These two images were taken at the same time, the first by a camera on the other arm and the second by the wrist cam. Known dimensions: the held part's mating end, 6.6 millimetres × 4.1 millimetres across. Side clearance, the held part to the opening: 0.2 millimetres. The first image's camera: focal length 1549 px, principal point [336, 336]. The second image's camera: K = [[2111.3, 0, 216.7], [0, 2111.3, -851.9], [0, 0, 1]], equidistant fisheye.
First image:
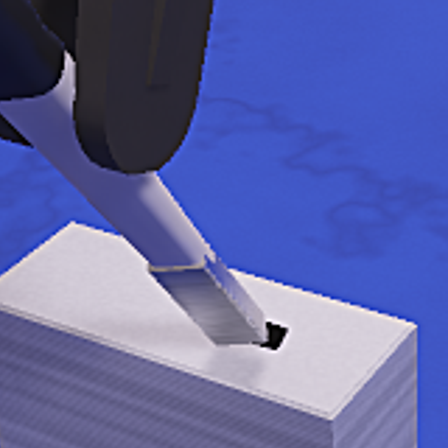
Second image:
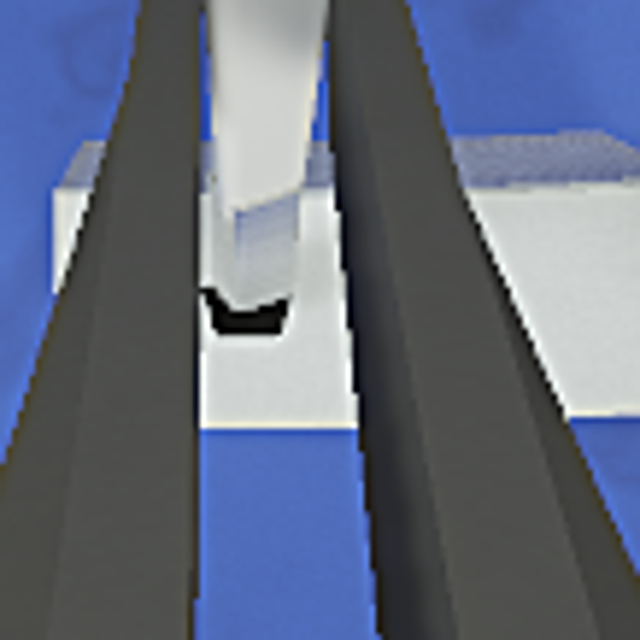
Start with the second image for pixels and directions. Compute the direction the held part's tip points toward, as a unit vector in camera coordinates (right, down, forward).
[0.00, 0.81, 0.59]

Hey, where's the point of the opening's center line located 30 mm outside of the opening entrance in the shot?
[256, 392]

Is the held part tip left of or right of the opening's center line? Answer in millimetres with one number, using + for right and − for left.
0.6

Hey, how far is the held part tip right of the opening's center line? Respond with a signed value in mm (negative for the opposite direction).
0.6

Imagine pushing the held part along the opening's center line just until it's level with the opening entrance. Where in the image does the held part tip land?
[255, 279]

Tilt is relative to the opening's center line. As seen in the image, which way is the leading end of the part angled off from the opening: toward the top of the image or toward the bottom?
bottom

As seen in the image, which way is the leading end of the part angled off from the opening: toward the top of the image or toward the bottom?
bottom

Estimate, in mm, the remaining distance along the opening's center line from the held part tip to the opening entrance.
2.0 mm

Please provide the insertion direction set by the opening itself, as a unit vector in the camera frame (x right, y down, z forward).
[0.00, 0.35, 0.94]

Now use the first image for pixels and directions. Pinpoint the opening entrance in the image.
[259, 332]

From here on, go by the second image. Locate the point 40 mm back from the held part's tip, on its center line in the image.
[265, 42]

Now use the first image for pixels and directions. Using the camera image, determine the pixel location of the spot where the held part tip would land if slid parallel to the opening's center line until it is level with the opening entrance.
[243, 342]

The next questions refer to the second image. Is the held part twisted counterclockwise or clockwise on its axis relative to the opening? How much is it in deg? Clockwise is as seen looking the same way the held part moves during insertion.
counterclockwise, 21°

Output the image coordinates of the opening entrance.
[248, 310]

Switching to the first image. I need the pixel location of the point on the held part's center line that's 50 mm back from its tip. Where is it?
[45, 98]

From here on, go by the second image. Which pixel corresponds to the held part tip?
[256, 283]

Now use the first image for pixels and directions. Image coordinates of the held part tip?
[242, 328]

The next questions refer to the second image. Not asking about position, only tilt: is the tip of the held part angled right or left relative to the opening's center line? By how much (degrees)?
0°

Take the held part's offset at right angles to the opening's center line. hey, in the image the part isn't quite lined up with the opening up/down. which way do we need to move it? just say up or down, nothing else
down

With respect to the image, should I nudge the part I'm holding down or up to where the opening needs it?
down

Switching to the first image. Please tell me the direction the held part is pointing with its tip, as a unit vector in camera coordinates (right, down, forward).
[0.29, 0.39, 0.87]

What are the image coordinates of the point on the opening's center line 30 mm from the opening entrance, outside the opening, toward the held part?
[243, 100]
